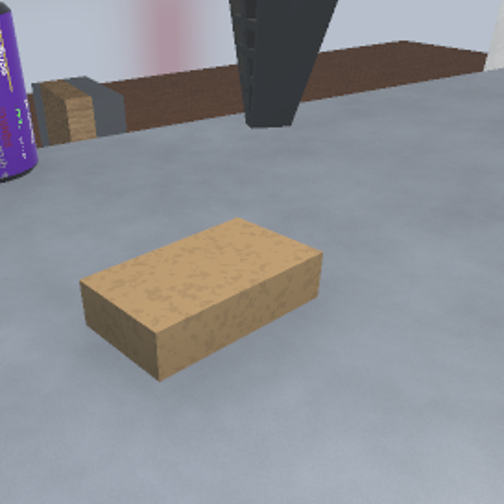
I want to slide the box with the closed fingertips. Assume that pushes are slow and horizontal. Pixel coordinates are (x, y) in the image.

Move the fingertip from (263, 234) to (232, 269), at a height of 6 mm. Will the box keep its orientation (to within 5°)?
Yes.
